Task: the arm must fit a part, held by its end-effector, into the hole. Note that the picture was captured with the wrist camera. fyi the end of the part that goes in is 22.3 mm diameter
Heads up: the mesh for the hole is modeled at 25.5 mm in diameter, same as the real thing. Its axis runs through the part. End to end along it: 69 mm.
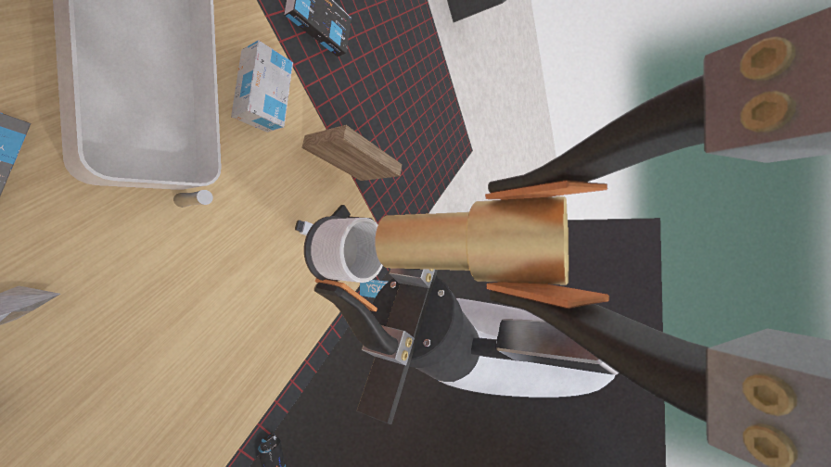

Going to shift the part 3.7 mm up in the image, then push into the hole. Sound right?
No. That move goes the wrong way. Tilt the part's tail end 10.5 deg toward the camera, pivoting on its tip. Move the part 3.7 mm down in the image. Then push it straight in.
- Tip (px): (389, 241)
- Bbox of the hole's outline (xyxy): [343, 221, 384, 278]
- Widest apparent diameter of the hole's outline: 57 px
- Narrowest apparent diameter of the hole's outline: 40 px
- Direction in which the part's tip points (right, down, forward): [-0.90, 0.02, 0.43]
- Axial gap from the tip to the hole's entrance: 12.9 mm
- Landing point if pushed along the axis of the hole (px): (367, 241)
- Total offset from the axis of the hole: 3.9 mm
